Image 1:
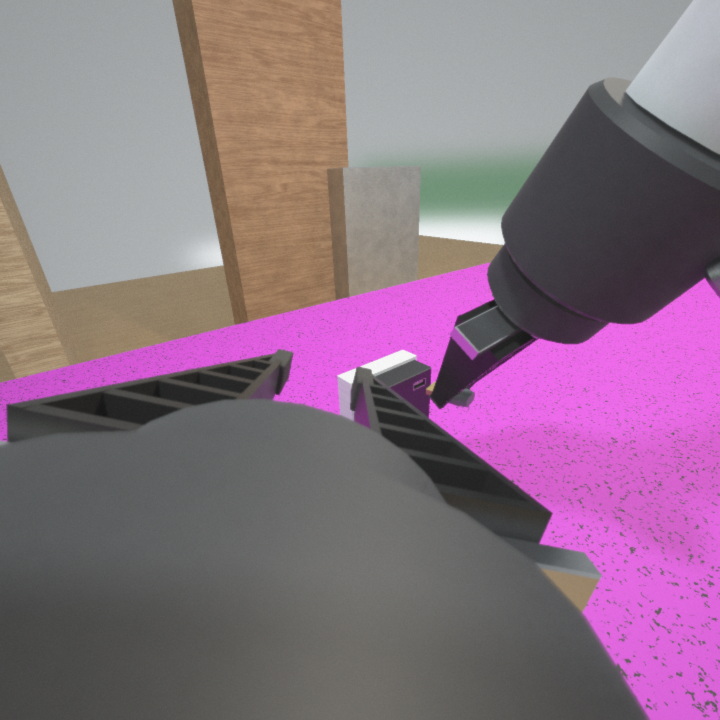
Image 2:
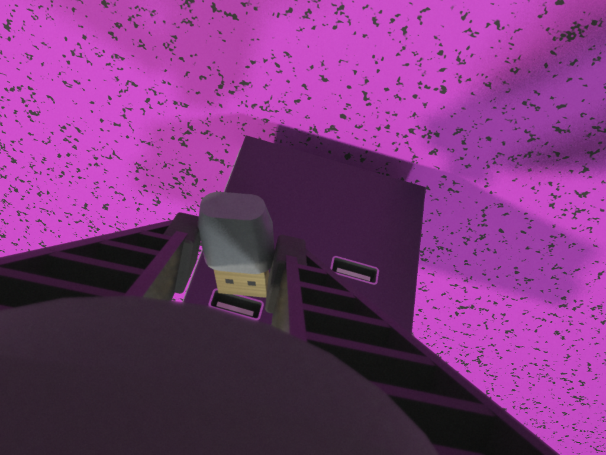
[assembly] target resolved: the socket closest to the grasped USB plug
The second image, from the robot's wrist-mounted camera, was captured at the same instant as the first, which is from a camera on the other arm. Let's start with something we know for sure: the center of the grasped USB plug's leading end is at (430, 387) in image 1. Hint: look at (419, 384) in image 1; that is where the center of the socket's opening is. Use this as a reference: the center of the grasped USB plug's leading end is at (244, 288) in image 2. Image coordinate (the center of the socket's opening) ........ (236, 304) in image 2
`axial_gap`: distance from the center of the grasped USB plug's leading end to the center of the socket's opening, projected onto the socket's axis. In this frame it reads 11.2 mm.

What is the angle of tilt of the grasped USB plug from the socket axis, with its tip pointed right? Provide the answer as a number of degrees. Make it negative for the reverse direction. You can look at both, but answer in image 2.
12

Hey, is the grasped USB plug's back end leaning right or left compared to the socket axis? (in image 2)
left
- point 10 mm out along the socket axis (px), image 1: (429, 389)
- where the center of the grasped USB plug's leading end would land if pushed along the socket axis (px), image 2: (238, 312)
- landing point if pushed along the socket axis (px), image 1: (418, 382)
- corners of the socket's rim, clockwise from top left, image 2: (215, 289), (262, 302), (257, 319), (209, 305)
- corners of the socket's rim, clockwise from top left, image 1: (413, 384), (425, 378), (425, 384), (413, 390)
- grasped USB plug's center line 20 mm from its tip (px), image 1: (456, 395)

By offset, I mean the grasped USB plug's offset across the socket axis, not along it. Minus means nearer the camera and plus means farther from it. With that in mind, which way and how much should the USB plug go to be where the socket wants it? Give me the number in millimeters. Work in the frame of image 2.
+2.2 mm

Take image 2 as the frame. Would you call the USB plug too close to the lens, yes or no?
Yes
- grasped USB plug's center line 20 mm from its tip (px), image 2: (236, 236)
